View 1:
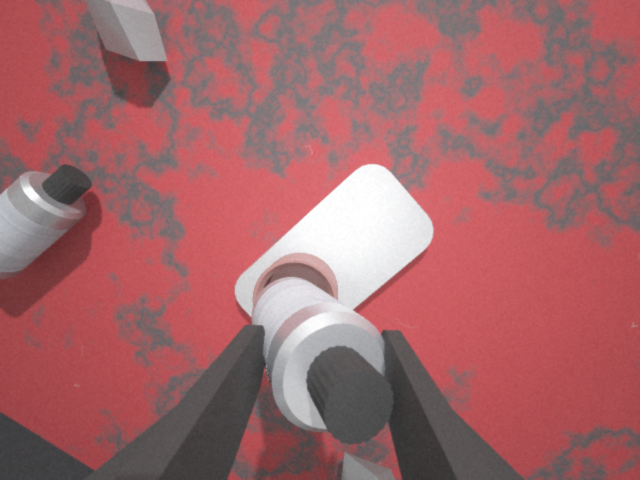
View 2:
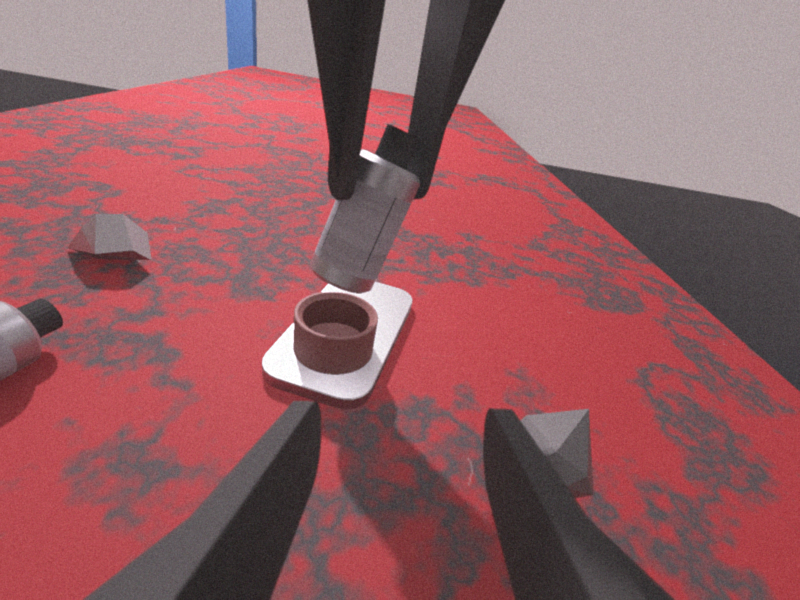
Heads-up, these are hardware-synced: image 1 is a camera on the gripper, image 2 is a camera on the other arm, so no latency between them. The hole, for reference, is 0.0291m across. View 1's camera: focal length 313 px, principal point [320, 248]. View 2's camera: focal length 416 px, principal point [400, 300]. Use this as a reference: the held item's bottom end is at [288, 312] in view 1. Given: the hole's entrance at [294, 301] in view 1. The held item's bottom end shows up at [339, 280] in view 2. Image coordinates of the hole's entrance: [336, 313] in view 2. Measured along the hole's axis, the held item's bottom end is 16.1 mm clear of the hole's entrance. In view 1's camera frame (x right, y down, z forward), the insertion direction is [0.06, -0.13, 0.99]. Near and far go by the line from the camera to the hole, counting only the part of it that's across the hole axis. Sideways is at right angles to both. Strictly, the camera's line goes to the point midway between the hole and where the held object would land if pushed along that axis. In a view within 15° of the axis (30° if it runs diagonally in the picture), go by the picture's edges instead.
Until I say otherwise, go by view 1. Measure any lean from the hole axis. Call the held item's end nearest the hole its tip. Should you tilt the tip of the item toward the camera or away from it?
toward

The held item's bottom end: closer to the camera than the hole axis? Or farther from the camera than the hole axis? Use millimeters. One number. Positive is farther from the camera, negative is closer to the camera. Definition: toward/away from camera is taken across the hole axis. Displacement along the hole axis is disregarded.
-1

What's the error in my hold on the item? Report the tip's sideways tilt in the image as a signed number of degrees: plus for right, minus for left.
-17°

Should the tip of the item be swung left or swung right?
It should be swung right.
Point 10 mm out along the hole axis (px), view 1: [291, 309]
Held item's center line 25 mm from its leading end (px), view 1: [306, 335]
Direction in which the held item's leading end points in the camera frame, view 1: [-0.30, -0.07, 0.95]
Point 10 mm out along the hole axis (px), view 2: [339, 293]
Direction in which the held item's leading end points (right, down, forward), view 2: [-0.42, 0.87, 0.26]
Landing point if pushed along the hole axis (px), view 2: [336, 312]
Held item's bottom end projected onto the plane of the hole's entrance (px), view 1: [294, 299]

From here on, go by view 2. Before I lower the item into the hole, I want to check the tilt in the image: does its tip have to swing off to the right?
Yes

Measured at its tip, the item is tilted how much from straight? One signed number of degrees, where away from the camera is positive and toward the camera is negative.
-13°
